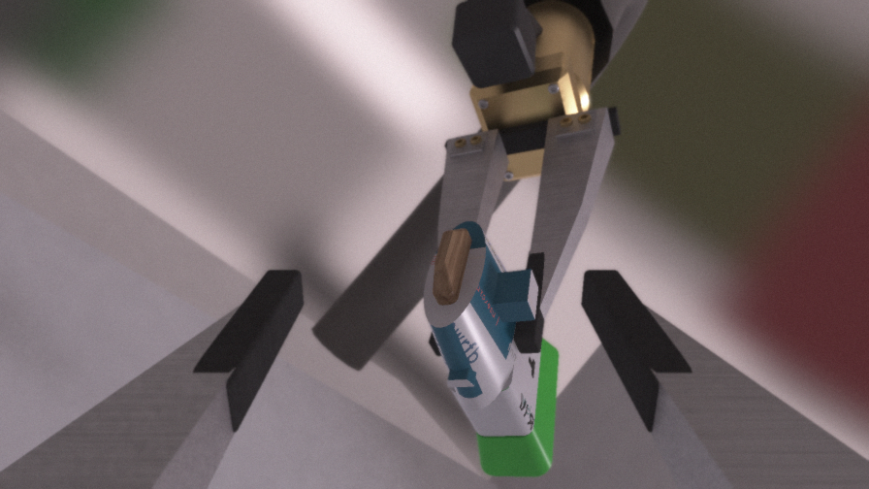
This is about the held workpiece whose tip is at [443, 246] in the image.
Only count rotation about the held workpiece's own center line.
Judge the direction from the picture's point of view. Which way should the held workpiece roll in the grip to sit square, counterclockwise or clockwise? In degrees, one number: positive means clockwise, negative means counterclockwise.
1.9
